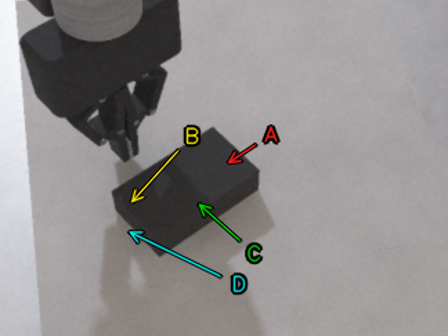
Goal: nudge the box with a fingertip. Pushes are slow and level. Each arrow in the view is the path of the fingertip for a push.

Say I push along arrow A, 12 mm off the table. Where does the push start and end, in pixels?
From [255, 145] to [229, 162]

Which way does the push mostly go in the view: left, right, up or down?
left

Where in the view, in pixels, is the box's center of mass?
[186, 190]

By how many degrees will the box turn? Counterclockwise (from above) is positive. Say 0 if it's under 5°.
0
